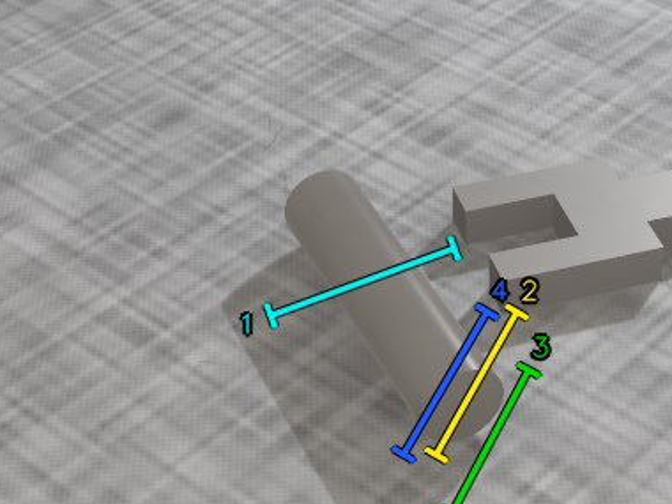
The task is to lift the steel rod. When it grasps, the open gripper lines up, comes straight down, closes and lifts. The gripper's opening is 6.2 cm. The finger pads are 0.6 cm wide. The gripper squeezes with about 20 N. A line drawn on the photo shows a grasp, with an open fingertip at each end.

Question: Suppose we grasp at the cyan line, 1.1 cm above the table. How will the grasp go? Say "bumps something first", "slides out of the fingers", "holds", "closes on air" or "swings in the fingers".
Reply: holds
